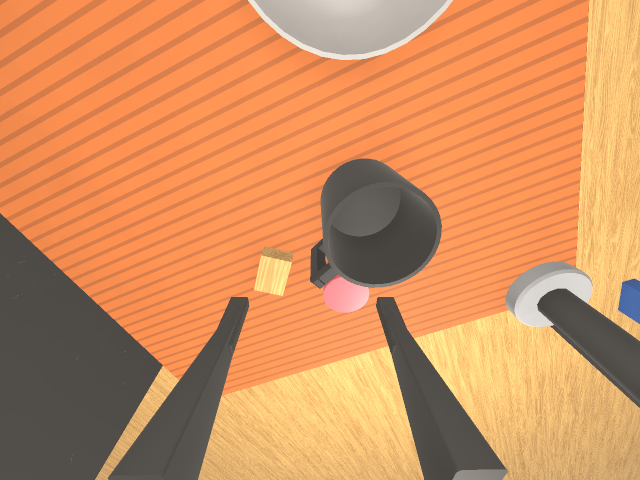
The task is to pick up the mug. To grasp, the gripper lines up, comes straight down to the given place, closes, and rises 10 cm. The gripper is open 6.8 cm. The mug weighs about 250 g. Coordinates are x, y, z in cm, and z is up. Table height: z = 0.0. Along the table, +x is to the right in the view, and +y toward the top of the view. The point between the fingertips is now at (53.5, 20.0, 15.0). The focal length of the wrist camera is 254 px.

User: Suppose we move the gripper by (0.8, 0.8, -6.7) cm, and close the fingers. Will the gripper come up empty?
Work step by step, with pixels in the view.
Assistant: Open fingertips: (278, 233) and (368, 234)
Their height above the table: 8.3 cm
Way in: clear.
The fingers overlap it by 0.8 cm from their tips.
Width at the pads: 0.3 cm
Once gripped, the pads press on it head-on.
Weight: about 250 g
Center of mass: (363, 218), 3.8 cm horizontally from the middle of where it's gripped
The pads can hold that.
Answer: No.
